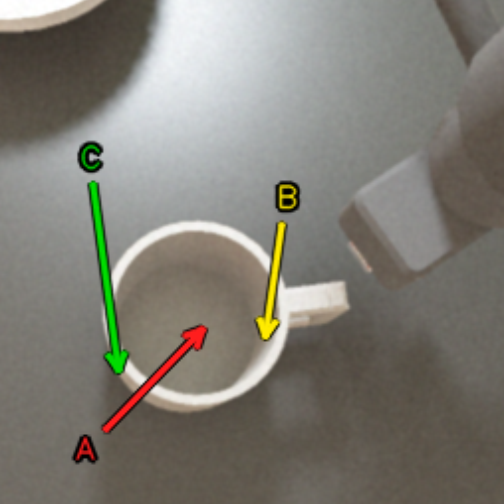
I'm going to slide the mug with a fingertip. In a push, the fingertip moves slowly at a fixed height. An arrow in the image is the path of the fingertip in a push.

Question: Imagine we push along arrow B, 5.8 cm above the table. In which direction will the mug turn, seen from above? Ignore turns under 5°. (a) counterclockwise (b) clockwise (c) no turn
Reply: b
